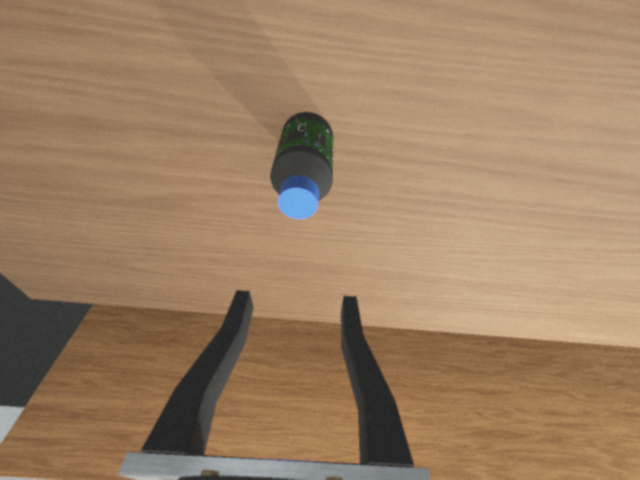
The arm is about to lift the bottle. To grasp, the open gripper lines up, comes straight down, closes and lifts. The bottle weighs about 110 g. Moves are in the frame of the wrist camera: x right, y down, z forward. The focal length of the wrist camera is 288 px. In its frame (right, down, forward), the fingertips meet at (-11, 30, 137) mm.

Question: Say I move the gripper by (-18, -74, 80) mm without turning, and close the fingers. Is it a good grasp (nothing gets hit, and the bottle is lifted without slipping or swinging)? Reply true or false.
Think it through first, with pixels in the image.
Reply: Open fingertips: (253, 179) and (310, 182)
Their height above the table: 75 mm
Way in: a finger hits the bottle at (316, 209).
Answer: false
